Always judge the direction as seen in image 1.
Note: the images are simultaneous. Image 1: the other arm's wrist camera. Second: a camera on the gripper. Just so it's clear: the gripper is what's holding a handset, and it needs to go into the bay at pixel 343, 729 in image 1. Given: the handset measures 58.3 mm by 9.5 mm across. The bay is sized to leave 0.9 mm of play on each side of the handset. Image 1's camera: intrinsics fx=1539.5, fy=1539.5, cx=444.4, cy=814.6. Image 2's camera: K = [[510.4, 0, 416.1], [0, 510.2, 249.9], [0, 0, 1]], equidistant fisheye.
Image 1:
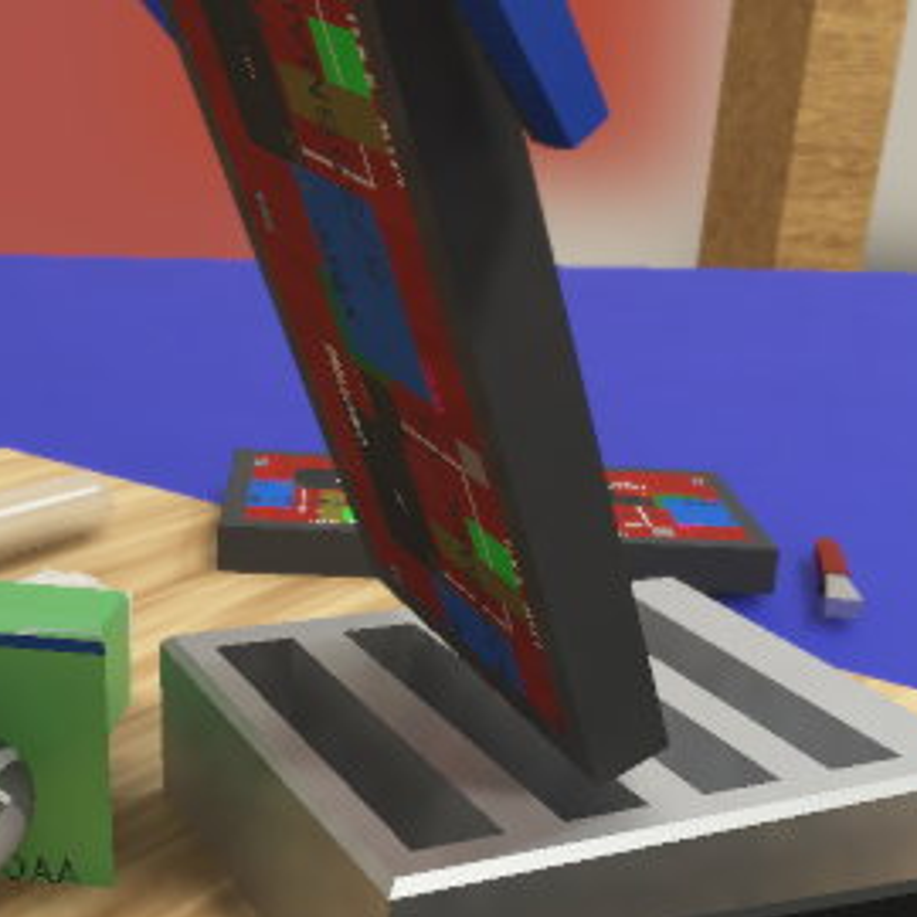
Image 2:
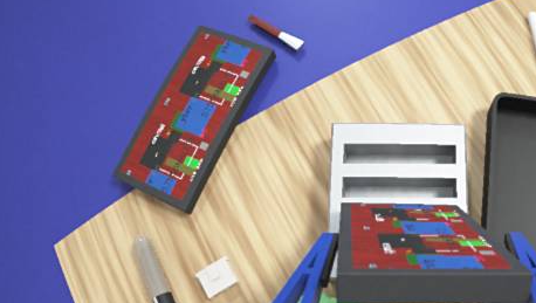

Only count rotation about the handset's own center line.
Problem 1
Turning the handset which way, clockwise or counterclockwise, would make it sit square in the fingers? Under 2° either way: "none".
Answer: counterclockwise

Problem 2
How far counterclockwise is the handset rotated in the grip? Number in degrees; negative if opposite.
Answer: -3
